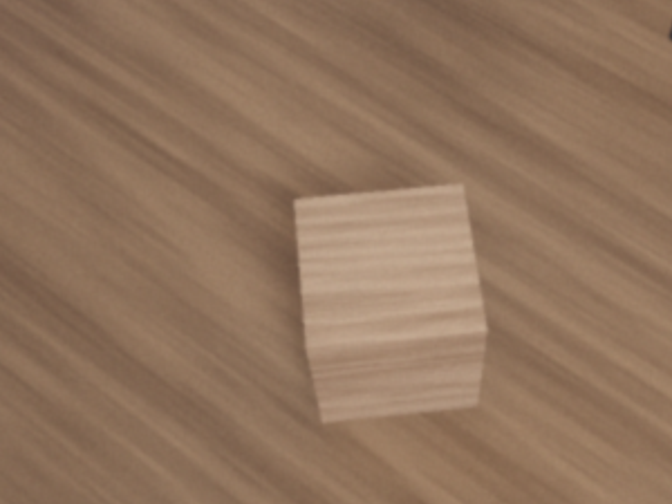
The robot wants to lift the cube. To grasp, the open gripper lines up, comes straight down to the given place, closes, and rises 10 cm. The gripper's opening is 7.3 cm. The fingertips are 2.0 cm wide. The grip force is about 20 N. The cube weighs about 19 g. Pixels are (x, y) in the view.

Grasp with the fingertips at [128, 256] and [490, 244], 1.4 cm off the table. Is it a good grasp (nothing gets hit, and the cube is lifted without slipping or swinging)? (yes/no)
yes
